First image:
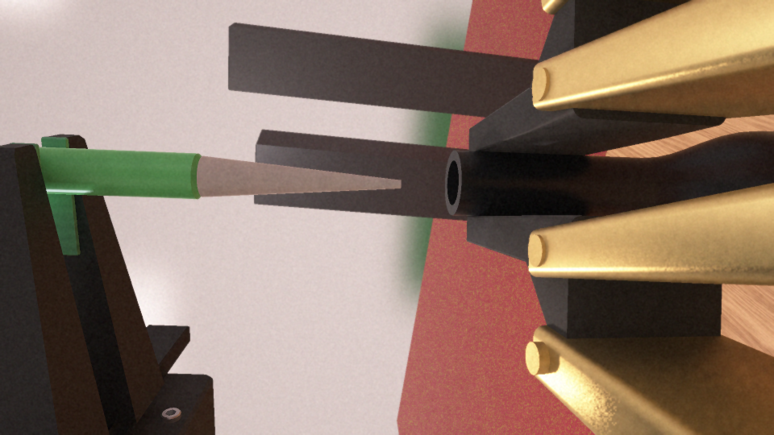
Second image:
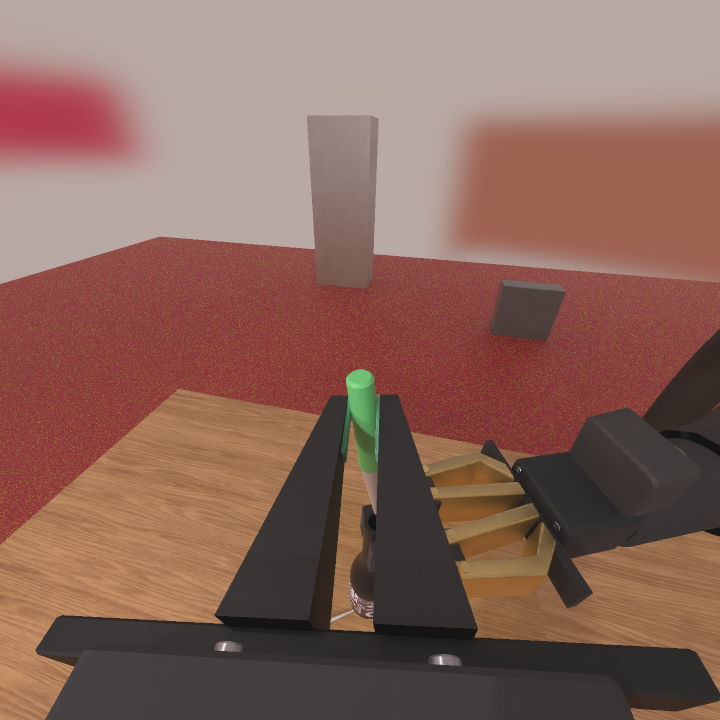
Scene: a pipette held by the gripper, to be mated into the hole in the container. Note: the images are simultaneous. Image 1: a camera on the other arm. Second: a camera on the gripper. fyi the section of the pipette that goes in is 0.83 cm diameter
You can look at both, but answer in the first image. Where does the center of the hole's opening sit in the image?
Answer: [452, 182]
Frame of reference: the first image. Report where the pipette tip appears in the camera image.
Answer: [400, 184]
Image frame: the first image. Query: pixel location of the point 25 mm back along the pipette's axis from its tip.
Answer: [277, 179]
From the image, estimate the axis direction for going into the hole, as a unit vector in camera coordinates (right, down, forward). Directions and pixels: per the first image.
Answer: [0.99, 0.02, 0.14]
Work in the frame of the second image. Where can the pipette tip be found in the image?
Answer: [375, 512]
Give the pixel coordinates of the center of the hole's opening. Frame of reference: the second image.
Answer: [377, 521]
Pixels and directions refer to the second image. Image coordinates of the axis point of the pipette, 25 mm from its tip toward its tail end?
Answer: [372, 484]
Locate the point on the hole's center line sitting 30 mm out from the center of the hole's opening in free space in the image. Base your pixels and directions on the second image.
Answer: [380, 489]
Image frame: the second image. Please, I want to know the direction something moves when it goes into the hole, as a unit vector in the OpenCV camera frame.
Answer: [-0.02, 0.80, 0.60]
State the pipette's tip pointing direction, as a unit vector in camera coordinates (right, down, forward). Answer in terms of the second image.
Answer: [0.09, 0.79, 0.60]
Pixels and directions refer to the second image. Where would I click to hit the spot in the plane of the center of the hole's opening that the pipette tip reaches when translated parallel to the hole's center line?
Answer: [374, 523]
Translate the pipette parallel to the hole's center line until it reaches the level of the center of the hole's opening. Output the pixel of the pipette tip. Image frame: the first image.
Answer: [451, 185]
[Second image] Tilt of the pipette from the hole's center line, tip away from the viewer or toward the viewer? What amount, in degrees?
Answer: Away, 1 degree
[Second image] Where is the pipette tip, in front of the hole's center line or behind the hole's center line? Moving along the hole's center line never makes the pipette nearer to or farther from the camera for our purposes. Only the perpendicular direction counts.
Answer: In front
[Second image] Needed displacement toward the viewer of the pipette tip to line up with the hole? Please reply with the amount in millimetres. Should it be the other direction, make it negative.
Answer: -0.9
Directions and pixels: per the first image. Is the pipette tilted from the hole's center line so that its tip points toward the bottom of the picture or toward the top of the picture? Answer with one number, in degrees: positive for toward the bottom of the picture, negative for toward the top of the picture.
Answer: 0
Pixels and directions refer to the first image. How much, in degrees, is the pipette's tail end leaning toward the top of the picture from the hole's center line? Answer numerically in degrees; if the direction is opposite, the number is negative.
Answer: 0
